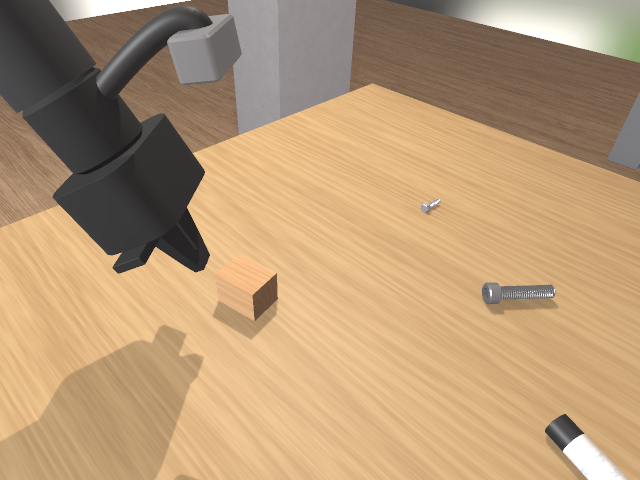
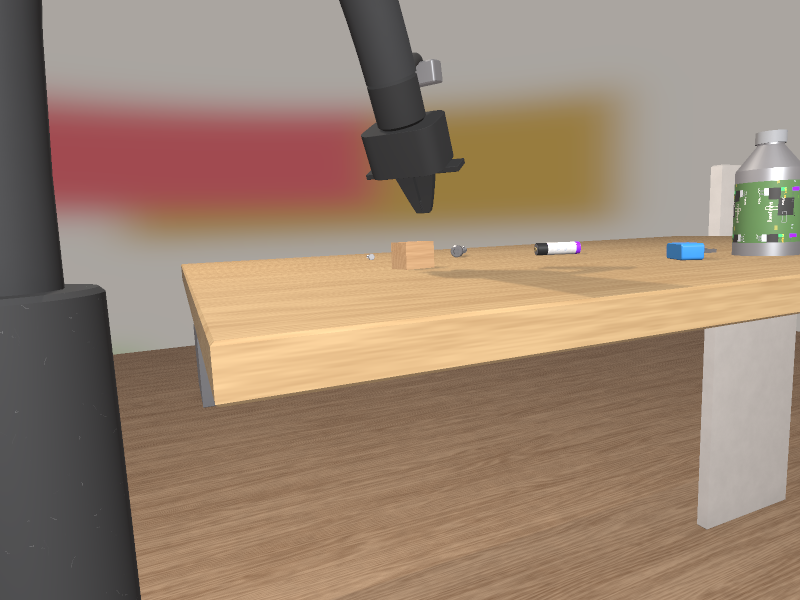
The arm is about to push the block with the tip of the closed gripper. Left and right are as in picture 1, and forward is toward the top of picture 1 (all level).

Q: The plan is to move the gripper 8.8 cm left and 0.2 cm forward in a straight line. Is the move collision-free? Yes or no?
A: Yes
